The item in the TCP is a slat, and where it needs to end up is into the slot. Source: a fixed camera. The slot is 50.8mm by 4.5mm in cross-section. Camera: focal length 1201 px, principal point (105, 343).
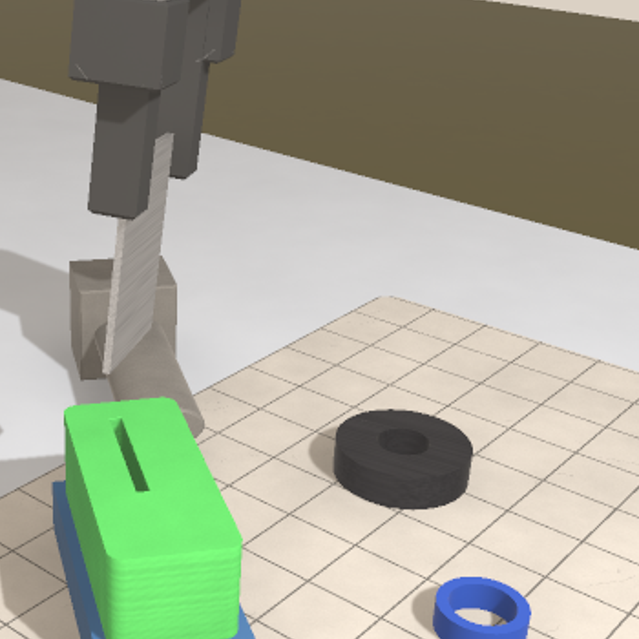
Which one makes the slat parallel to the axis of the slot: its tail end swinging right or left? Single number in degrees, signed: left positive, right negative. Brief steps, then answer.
Lower end at (128, 349)
30 mm back along its center line: (137, 264)
If it were straight, that would be at (128, 266)
The difference has a component of 9.3 px right
At about 3.06 px/mm, that's 9.3 / 3.06 = 3.0 mm
Its tail end leans asin(3.0 / 30) = 6° that way, so its lower end points left
=> 6
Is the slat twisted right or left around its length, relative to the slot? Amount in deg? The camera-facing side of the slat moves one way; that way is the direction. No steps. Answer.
28 degrees left
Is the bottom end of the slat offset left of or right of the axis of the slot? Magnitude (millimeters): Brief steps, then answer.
Lower end at (128, 349), slot at (128, 452)
Gap along the axis ≈ 40.3 mm
Pushed straight in, it lands at (128, 452)
Its miss has a component of 0.3 px left
Scale that way ≈ 2.85 px/mm
Offset = 0.3 / 2.85 = 0.1 mm
=> 0.1 mm left
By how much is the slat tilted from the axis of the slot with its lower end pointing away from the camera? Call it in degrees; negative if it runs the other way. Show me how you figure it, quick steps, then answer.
If it were straight, the slat would be seen about 64° from end-on
It's seen about 69° from end-on
Its tail end leans 69 - 64 = 5° away from the camera, so its lower end points towards the camera
=> -5
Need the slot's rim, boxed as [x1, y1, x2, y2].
[109, 417, 149, 492]
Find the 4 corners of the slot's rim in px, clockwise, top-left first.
(109, 418), (121, 417), (149, 490), (136, 492)
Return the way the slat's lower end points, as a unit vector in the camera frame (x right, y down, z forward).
[-0.09, 0.93, 0.36]
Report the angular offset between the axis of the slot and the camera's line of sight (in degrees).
59
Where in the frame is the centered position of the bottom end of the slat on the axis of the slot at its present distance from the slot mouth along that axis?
(128, 349)
